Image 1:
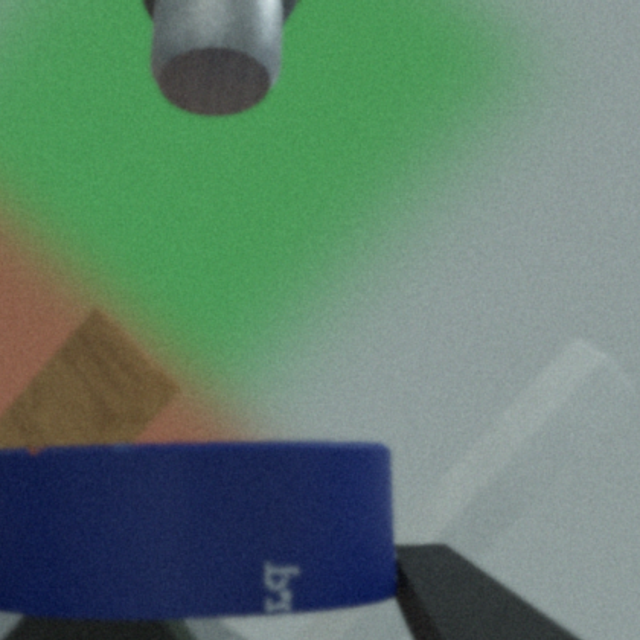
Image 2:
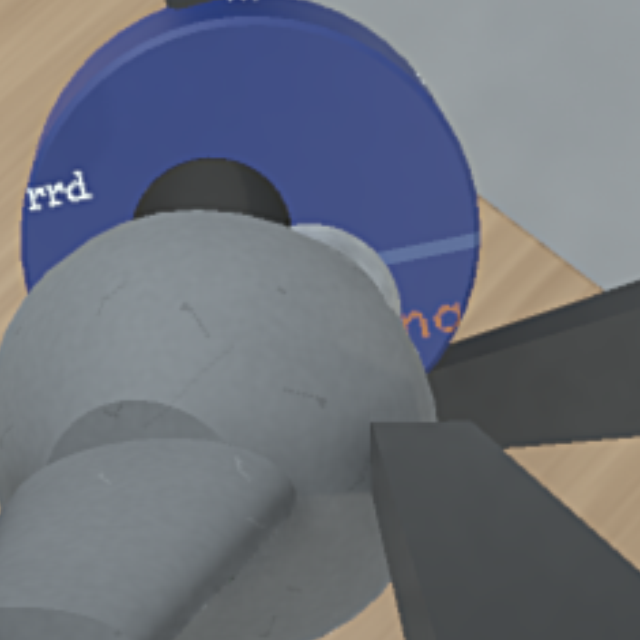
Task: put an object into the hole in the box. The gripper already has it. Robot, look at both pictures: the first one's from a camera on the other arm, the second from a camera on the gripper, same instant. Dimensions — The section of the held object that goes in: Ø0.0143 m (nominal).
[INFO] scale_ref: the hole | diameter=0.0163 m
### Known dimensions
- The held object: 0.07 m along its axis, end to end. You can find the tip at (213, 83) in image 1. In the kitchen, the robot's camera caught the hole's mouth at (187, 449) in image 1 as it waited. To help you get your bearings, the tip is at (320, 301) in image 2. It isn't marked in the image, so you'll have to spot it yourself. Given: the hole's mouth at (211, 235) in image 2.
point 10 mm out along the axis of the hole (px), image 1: (184, 363)
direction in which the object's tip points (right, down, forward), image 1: [-0.09, 0.94, -0.34]
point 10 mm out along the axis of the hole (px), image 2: (213, 263)
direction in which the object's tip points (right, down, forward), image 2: [0.38, -0.24, 0.89]
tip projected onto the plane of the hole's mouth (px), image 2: (291, 182)
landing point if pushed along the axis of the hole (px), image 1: (223, 446)
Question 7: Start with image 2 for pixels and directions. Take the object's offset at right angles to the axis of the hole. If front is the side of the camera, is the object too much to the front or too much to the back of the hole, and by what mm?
Too much to the front, 4.3 mm.
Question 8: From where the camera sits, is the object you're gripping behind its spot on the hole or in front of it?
In front
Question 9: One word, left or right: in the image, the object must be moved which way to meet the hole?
left
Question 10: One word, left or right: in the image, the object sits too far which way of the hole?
right
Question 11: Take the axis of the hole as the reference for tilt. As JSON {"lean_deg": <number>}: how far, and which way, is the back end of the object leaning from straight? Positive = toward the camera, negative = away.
{"lean_deg": 4}
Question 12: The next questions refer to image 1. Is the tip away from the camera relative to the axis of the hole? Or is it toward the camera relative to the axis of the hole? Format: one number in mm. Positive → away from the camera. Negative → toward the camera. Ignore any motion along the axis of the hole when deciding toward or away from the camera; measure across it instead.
-9.1
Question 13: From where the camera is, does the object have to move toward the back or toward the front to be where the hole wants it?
back
